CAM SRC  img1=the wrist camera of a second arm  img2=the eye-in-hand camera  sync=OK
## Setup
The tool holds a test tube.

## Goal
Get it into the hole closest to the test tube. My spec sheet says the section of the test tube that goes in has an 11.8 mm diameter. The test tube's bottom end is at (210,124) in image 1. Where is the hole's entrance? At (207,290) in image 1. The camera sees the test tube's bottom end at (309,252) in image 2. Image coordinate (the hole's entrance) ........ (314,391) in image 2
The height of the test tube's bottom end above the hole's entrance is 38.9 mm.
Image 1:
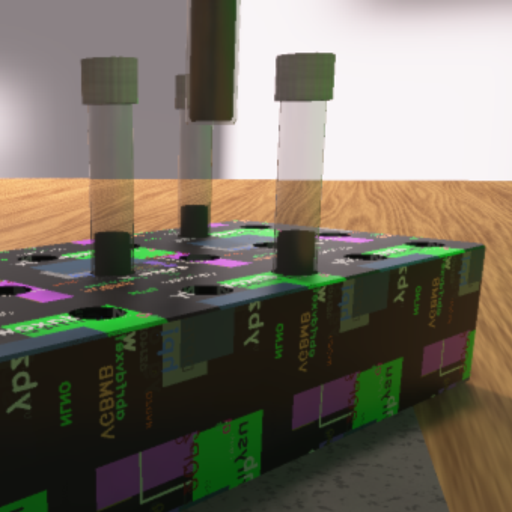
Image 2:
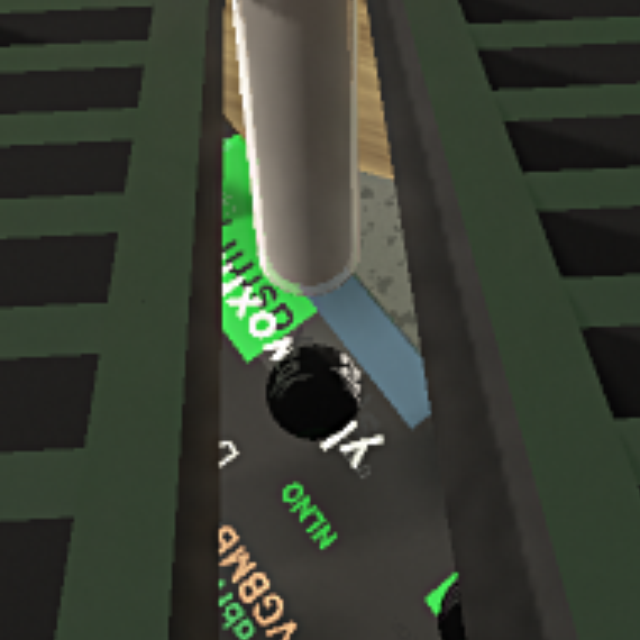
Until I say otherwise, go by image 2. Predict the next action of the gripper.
It's lined up and straight, so push it straight in.
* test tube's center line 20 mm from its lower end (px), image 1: (212,31)
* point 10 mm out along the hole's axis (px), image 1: (208,249)
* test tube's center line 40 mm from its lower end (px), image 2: (298,57)
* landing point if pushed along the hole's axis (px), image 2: (316,391)
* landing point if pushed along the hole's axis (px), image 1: (207,290)
